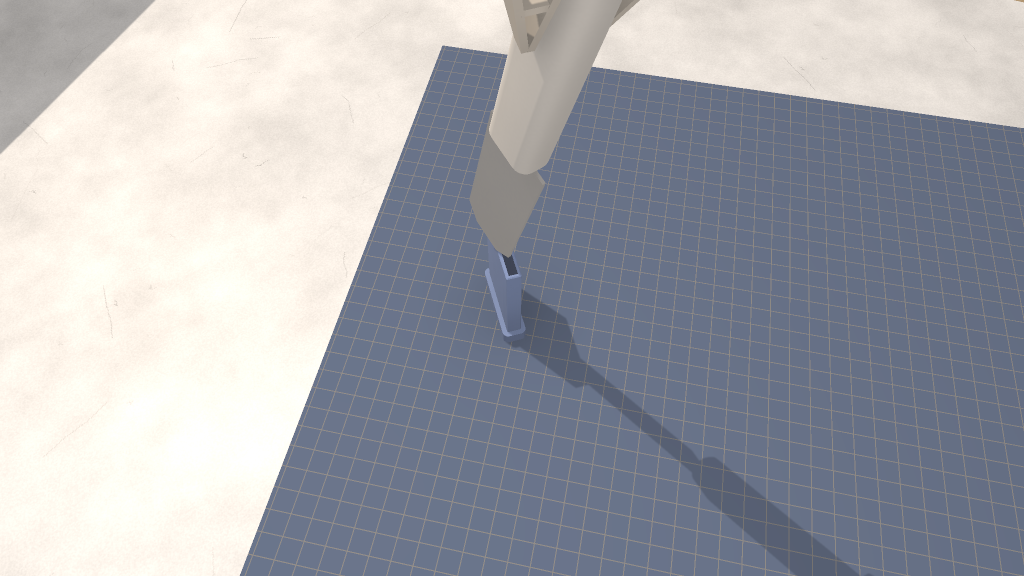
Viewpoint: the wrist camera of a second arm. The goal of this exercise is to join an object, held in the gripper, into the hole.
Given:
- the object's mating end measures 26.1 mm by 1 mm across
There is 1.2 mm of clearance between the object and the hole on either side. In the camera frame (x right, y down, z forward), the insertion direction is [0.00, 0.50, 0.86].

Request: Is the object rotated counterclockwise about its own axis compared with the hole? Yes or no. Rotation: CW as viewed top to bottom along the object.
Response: Yes

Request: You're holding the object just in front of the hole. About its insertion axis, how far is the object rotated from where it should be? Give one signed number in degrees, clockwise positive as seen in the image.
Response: -20°

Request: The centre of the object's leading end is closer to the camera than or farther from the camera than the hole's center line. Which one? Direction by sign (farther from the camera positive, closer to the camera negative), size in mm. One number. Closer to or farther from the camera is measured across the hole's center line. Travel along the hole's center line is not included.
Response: 2

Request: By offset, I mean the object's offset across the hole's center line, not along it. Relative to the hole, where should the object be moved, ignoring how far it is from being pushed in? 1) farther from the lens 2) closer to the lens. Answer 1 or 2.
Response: 2

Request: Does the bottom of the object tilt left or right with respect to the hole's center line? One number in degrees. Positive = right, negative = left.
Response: -9

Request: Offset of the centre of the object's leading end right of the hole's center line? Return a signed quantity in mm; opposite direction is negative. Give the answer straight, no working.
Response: -6

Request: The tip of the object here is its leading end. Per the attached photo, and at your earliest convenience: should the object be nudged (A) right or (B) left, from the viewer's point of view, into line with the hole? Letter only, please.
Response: A

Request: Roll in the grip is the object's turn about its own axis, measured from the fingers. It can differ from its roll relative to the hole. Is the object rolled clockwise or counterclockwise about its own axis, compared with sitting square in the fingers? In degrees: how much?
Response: Counterclockwise, 12 degrees

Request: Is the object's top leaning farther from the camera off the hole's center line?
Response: No

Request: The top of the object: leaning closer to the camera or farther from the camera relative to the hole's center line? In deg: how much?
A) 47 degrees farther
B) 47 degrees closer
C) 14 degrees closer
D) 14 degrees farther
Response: C
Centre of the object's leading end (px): (487, 235)
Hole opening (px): (503, 243)
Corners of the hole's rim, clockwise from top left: (489, 215), (498, 213), (518, 273), (508, 276)
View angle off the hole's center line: 34 degrees
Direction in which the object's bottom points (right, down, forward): [-0.16, 0.28, 0.95]
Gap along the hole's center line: 3 mm
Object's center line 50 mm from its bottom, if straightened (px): (481, 143)
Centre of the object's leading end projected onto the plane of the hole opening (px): (487, 239)
